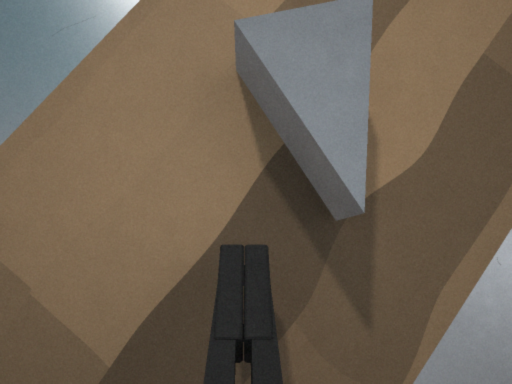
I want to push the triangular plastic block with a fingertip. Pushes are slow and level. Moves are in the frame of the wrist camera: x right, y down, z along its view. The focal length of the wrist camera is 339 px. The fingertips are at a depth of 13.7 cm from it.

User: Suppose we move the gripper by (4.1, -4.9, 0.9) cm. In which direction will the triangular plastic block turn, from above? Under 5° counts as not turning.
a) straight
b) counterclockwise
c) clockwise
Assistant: b

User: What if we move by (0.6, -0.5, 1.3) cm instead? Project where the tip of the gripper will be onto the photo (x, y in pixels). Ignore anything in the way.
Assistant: (258, 241)
